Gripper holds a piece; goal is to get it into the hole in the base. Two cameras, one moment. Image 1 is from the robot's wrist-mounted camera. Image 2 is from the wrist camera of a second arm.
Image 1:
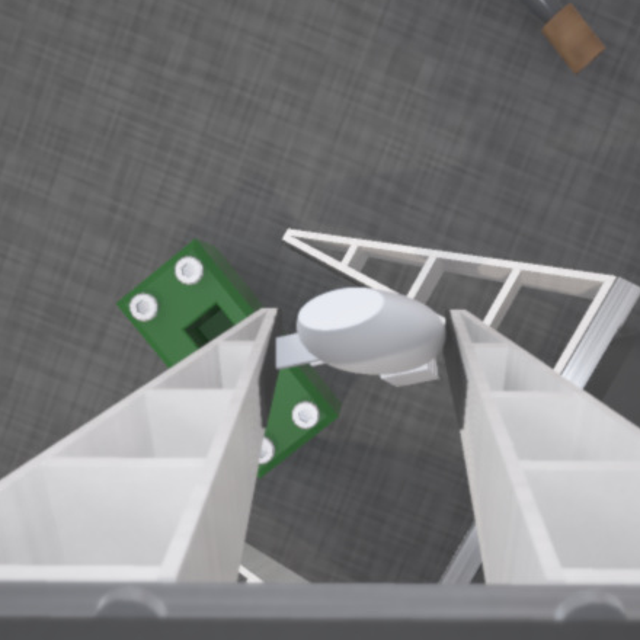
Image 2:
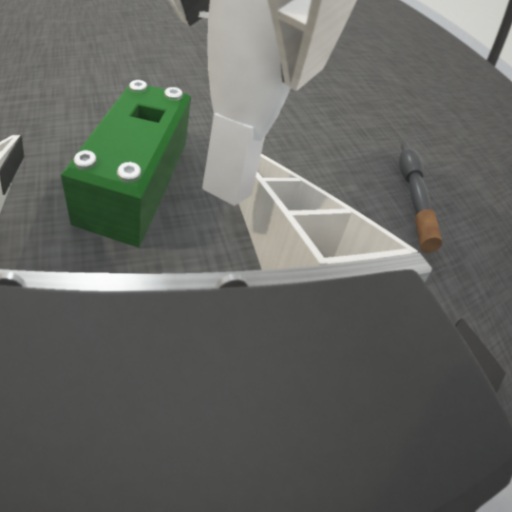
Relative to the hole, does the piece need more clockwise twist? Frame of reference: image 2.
No.

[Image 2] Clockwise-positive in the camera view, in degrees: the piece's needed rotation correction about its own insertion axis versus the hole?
-27.4°

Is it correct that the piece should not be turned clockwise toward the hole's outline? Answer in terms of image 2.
Yes

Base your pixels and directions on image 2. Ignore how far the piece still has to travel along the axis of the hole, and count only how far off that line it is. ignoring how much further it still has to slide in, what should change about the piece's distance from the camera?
make it farther

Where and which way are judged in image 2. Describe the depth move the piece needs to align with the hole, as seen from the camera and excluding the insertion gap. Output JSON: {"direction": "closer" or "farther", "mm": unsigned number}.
{"direction": "farther", "mm": 41.9}

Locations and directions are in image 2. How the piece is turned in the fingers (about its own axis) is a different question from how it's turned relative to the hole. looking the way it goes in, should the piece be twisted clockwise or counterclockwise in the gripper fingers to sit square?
clockwise

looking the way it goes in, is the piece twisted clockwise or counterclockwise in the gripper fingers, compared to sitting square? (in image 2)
counterclockwise

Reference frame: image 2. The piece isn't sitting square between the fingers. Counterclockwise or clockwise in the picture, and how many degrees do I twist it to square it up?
Clockwise, 10.1°

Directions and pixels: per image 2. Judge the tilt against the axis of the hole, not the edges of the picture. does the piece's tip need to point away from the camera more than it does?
yes

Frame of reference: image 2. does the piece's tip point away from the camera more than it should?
no

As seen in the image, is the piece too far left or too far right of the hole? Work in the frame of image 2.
Too far right

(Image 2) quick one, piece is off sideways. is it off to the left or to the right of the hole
to the right
